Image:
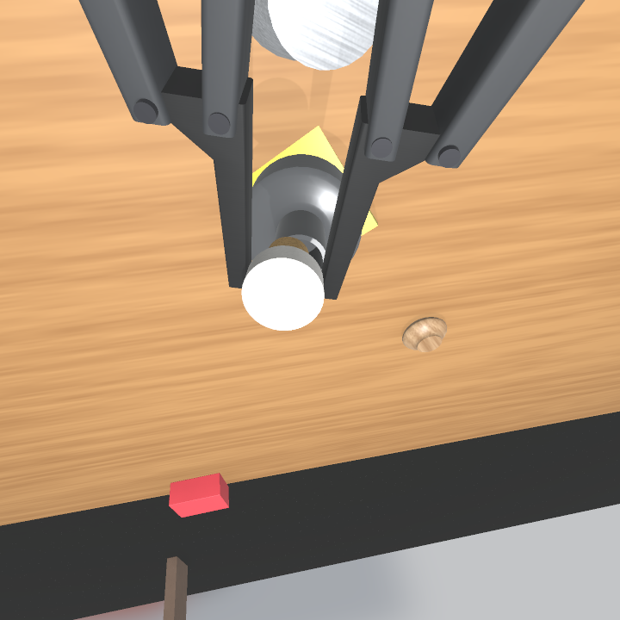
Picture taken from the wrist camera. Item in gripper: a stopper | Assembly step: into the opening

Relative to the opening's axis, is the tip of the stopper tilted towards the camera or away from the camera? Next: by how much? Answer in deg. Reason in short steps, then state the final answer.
If it were straight, the stopper would be seen about 23° from end-on
It's seen about 23° from end-on
Its back end leans 23 - 23 = 0°
Answer: 0°

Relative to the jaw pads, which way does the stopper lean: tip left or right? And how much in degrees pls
0°

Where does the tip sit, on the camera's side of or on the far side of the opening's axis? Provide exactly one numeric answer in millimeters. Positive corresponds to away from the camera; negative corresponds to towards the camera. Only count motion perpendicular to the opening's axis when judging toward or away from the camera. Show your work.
Tip at (288, 257), opening at (299, 261)
Gap along the axis ≈ 6.1 mm
Pushed straight in, it lands at (288, 250)
Its miss has a component of 10.1 px towards the camera
Scale that way ≈ 2.39 px/mm
Offset = 10.1 / 2.39 = 4.2 mm
Answer: -4.2

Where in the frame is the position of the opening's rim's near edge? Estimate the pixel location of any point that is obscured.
(301, 239)

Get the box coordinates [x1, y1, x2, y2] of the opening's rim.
[275, 239, 322, 282]

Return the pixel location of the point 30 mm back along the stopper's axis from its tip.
(283, 295)

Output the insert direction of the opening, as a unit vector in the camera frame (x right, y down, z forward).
[0.00, -0.51, 0.86]

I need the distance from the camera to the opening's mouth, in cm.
15.5 cm

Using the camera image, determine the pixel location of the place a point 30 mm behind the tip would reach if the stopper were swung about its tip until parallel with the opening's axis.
(283, 295)

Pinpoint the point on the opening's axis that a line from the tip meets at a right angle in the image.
(298, 268)
